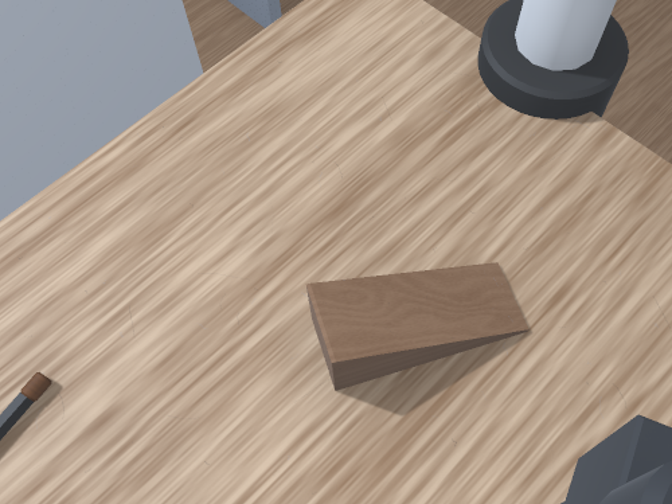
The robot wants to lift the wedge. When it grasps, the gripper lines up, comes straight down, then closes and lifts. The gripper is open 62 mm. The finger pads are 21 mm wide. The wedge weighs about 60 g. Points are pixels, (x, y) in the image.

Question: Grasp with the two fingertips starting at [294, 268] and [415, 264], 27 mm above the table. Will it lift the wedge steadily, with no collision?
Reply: No.
